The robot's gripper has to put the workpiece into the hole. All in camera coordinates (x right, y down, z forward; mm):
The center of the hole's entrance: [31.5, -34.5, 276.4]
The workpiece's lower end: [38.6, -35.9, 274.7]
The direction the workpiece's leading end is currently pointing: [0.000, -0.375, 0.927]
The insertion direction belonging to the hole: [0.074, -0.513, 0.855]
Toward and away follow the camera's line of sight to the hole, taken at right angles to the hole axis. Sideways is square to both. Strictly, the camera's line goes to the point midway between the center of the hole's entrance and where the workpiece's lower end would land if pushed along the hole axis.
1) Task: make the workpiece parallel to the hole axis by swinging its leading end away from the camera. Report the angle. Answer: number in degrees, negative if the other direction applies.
-8
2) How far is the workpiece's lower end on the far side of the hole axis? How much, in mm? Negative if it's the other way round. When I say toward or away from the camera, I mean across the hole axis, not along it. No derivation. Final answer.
-1.0
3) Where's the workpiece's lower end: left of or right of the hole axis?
right
